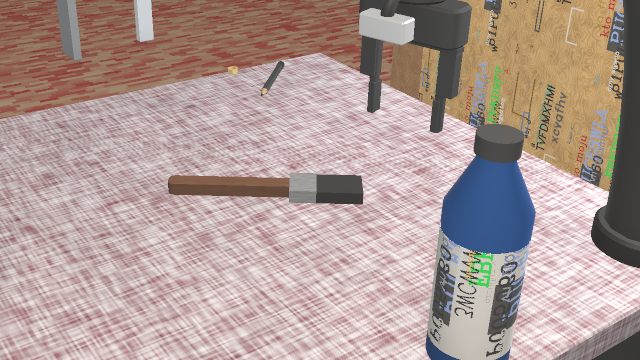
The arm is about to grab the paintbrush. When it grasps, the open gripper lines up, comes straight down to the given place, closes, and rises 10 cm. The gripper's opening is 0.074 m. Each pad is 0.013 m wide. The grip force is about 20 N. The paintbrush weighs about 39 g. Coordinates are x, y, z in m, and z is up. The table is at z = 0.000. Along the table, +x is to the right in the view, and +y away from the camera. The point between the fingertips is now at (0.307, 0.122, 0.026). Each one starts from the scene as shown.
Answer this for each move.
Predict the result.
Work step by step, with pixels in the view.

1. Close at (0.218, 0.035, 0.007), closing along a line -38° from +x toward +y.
Open fingertips: (295, 158) and (352, 180)
Their height above the table: 0.007 m
Way in: a finger hits the paintbrush at (349, 178).
Answer: A finger hits the paintbrush on the way in.

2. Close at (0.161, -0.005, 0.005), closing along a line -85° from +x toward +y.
Open fingertips: (264, 170) and (266, 207)
Their height above the table: 0.005 m
Way in: clear.
The fingers overlap it by 0.007 m from their tips.
Width at the pads: 0.018 m
Once gripped, the pads press on it head-on.
Weight: about 39 g
Center of mass: (281, 187), 0.016 m horizontally from the middle of where it's gripped
The pads can hold that.
Answer: It's held firmly, and lifts cleanly.

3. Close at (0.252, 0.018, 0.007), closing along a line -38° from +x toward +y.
Open fingertips: (328, 166) and (388, 189)
Their height above the table: 0.007 m
Way in: clear.
The fingers overlap it by 0.005 m from their tips.
They meet a corner or a slope.
That's too steep for friction to hold.
Answer: It slips out as the fingers close.

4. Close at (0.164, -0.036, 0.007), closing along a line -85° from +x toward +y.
Open fingertips: (265, 183) and (267, 222)
Their height above the table: 0.007 m
Way in: a finger hits the paintbrush at (272, 178).
Answer: A finger hits the paintbrush on the way in.

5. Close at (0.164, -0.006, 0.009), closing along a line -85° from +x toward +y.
Open fingertips: (267, 167) and (269, 204)
Their height above the table: 0.009 m
Way in: clear.
The fingers overlap it by 0.003 m from their tips.
Width at the pads: 0.018 m
Once gripped, the pads press on it head-on.
Weight: about 39 g
Center of mass: (281, 187), 0.013 m horizontally from the middle of where it's gripped
The pads can hold that.
Answer: It's held firmly, and lifts cleanly.
